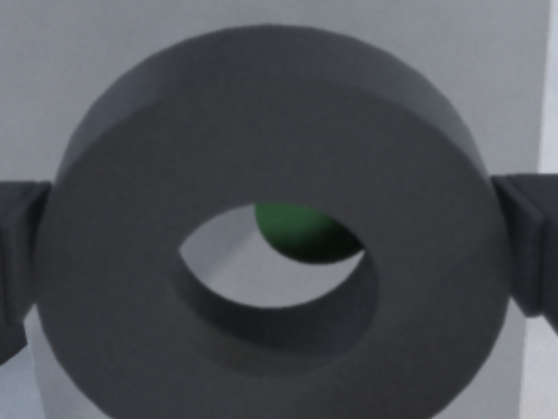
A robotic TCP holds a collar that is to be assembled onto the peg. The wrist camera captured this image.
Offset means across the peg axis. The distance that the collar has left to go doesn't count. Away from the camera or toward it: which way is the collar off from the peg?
away

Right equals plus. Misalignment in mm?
-6.2 mm

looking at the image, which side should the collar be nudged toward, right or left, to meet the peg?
right

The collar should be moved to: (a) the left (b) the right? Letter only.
b
